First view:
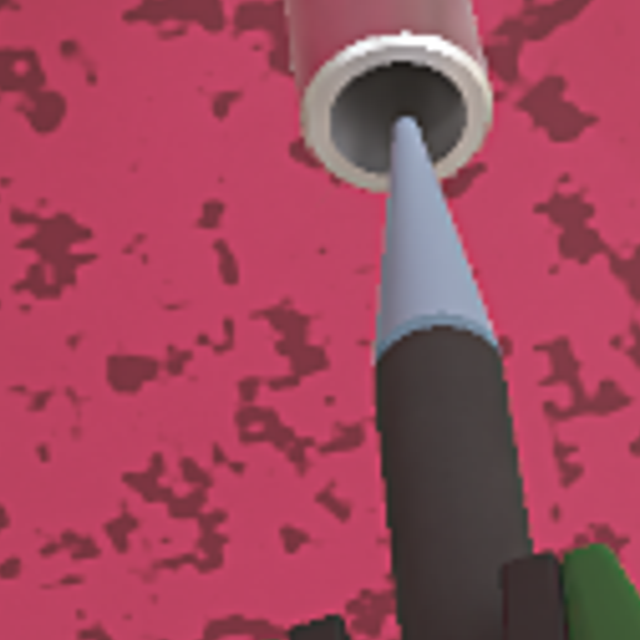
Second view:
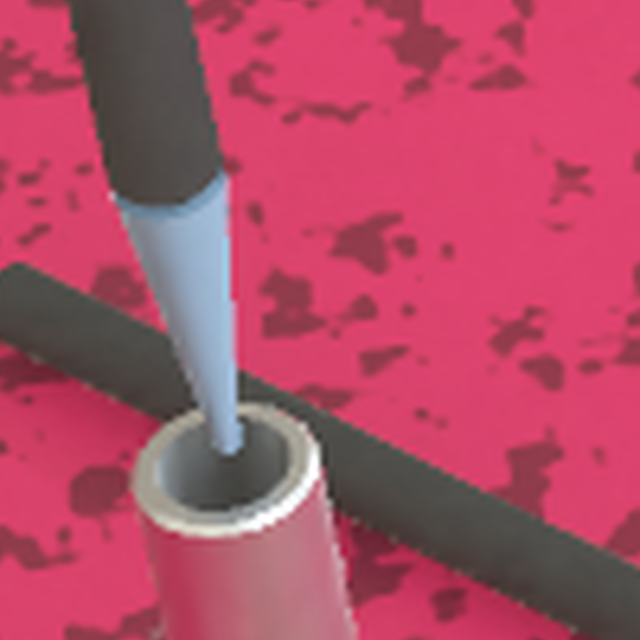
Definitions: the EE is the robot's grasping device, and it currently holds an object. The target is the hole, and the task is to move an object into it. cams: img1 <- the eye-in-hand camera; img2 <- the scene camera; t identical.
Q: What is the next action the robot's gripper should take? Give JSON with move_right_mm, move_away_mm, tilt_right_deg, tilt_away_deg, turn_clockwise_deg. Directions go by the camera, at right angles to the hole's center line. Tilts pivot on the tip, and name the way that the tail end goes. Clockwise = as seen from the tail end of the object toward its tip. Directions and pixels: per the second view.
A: {"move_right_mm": -0.4, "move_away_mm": 0.3, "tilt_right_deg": 1, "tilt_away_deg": -2, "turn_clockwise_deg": 0}
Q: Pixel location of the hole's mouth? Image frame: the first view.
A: [398, 119]
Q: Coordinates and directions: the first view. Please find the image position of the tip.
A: [405, 127]
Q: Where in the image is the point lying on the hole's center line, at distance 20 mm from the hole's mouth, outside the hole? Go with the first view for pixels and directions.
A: [442, 357]
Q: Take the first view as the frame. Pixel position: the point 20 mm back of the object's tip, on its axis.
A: [438, 374]
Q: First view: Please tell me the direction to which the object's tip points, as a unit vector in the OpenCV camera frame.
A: [-0.12, -0.58, 0.81]
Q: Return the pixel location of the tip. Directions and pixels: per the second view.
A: [228, 447]
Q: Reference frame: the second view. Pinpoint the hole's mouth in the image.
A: [224, 464]
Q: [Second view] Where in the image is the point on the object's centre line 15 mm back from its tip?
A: [181, 240]
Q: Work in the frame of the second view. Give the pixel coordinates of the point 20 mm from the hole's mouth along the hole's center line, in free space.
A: [166, 194]
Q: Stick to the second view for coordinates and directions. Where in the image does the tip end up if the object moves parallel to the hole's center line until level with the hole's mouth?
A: [232, 465]
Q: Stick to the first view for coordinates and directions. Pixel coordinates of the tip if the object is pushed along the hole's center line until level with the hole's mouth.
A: [402, 112]
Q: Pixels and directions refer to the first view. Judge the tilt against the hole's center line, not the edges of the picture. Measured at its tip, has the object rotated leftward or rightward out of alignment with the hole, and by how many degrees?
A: Rightward, 1.8°
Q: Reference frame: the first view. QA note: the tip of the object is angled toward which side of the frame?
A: Right
